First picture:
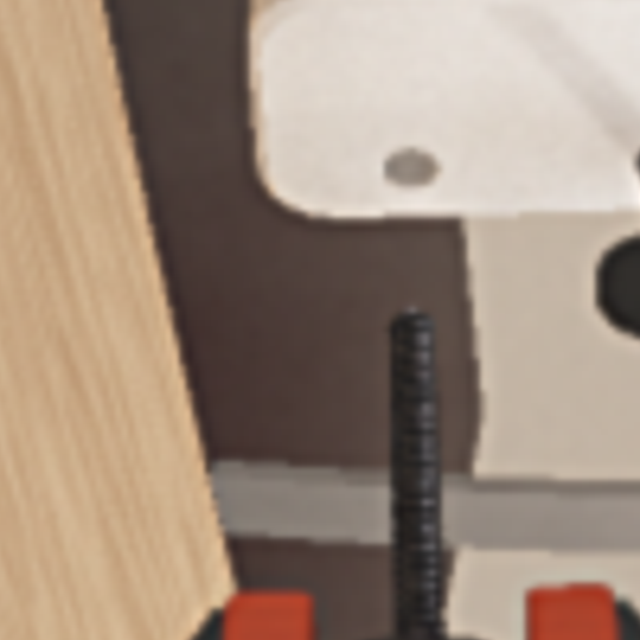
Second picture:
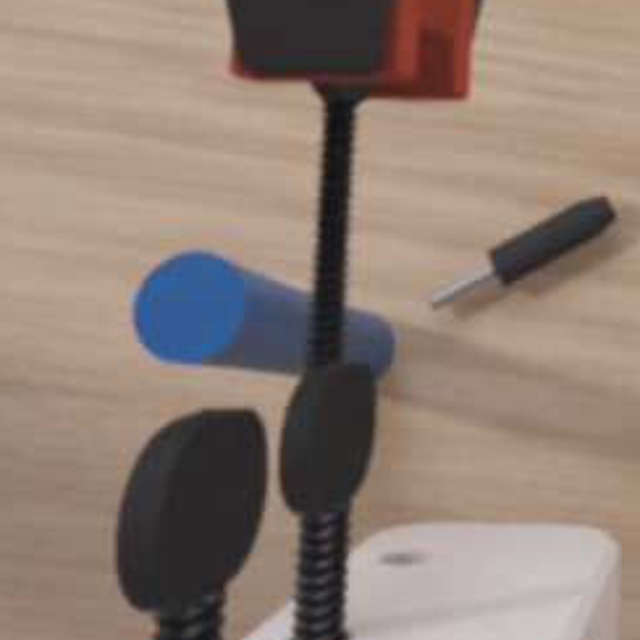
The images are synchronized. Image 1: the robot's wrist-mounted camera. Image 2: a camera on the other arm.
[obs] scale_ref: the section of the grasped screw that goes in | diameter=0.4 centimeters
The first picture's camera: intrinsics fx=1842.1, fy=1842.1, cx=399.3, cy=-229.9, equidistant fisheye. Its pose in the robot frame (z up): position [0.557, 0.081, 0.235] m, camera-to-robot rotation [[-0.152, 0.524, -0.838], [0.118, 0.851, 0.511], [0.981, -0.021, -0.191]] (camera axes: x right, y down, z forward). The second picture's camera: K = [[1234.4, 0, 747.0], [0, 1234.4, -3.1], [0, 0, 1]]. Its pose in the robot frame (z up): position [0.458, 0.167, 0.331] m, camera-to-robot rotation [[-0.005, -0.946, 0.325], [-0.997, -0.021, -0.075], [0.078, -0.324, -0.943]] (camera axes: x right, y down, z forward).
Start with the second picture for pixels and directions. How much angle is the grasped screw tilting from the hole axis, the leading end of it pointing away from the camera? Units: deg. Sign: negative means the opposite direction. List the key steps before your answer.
If it were straight, the grasped screw would be seen about 80° from end-on
It's seen about 80° from end-on
Its rear end leans 80 - 80 = 0°
Answer: 0
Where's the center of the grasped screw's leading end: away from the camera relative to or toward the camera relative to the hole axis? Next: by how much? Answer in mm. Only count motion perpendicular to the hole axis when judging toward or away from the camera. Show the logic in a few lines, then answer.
The second picture: leading end at (319, 443), hole at (405, 557)
The first picture: leading end at (411, 323), hole at (410, 170)
Let g be the gap along the axis, d the offset away from the second picture's camera, and s the offset to the right in the second picture
s ≈ -8.2 mm
In the second picture it looks 10.1 mm out along the axis: 0.97 g + 0.25 d + 0.01 s = 10.1
In the first picture it looks -0.3 mm across the axis (right is positive): -0.95 d - 0.3 s = -0.3
Solving: g = 9.7 mm, d = 2.9 mm
Answer: away, 2.9 mm
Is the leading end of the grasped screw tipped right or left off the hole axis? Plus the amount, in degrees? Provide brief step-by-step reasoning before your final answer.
Leading end at (319, 443)
30 mm back along its center line: (339, 121)
If it were straight, that would be at (339, 121)
The difference has a component of 0.0 px right
At about 10.82 px/mm, that's 0.0 / 10.82 = 0.0 mm
Its rear end leans asin(0.0 / 30) = 0° that way
Answer: 0°
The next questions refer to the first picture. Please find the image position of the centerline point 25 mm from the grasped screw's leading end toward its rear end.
(418, 567)
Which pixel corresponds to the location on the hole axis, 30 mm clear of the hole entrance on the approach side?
(418, 448)
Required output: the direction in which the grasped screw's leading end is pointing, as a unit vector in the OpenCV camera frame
[-0.02, -0.51, 0.86]
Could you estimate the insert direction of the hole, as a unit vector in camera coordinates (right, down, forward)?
[-0.02, -0.51, 0.86]
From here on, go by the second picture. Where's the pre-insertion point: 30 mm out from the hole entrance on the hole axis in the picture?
(422, 224)
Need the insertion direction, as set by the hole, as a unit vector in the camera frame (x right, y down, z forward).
[-0.01, 0.99, -0.16]
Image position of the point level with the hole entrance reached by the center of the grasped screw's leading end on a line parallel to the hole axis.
(312, 554)
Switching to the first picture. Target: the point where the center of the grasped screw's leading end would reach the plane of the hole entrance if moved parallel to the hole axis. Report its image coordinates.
(409, 241)
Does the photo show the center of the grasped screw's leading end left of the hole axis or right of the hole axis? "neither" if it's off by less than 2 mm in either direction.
neither
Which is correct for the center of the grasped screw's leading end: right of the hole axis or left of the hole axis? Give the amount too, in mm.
left, 0.3 mm
